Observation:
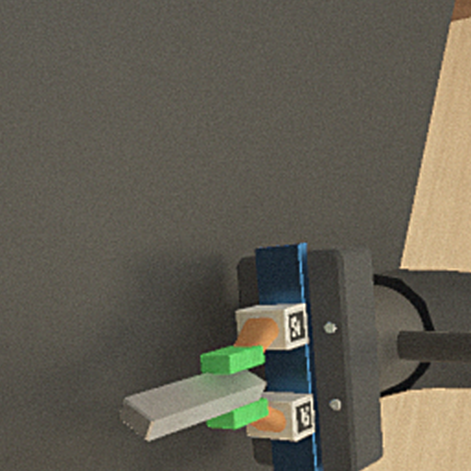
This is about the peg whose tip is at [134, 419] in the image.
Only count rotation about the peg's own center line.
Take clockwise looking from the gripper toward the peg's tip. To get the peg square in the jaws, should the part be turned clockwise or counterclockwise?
clockwise
